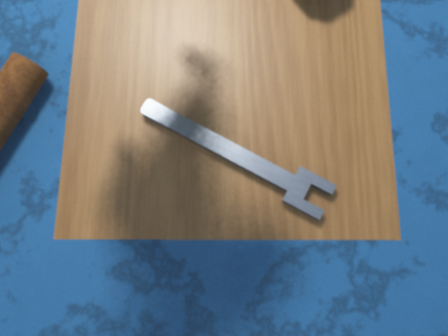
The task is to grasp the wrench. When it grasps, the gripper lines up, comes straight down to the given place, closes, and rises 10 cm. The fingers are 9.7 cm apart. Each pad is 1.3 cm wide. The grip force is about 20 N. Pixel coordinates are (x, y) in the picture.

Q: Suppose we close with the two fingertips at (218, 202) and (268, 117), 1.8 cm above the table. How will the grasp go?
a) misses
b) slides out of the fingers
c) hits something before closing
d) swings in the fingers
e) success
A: a
